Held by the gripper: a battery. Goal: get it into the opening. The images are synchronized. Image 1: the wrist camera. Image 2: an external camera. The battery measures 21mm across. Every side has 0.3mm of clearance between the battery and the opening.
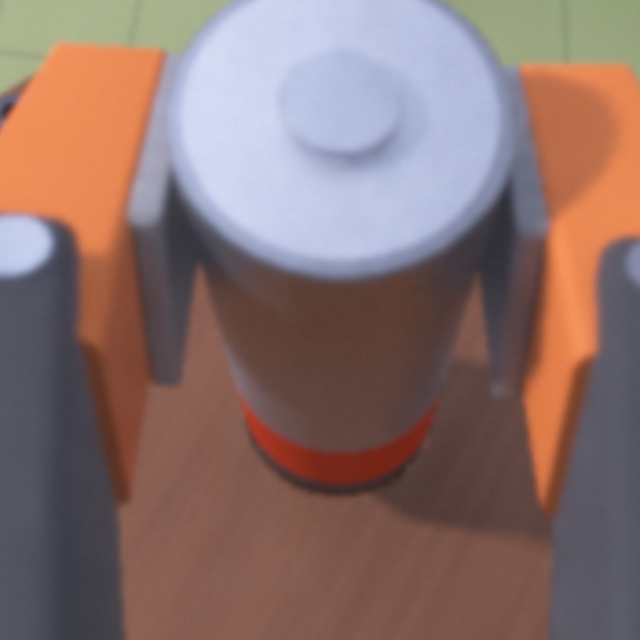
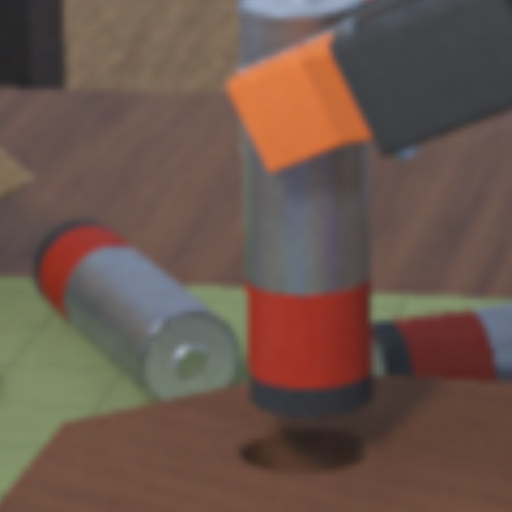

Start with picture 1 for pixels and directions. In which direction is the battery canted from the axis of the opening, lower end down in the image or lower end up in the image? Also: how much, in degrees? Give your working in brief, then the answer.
Lower end at x=339, y=402
50 mm back along its center line: x=339, y=238
If it were straight, that would be at x=342, y=241
The difference has a component of 2.9 px up in the image
At about 12.45 px/mm, that's 2.9 / 12.45 = 0.2 mm
Its tail end leans asin(0.2 / 50) = 0° that way
Answer: 0 degrees
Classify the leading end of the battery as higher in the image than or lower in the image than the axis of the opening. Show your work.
Lower end at x=339, y=402, opening at x=339, y=409
Gap along the axis ≈ 9.4 mm
Pushed straight in, it lands at x=338, y=421
Its miss has a component of 11.2 px down in the image
Scale that way ≈ 7.9 px/mm
Offset = 11.2 / 7.9 = 1.4 mm
Answer: Lower
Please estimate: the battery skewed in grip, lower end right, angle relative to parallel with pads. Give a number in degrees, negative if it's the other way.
0
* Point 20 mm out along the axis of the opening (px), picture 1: x=340, y=366
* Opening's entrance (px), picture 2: x=304, y=450
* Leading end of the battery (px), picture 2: x=311, y=398
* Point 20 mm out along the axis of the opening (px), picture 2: x=302, y=339
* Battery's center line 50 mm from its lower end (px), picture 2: x=304, y=116
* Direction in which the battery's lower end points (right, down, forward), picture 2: [0.07, 0.96, 0.28]
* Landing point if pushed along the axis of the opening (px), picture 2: x=312, y=450
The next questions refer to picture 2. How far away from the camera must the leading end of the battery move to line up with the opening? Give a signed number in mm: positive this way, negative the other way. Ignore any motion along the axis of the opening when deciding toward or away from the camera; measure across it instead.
0.3
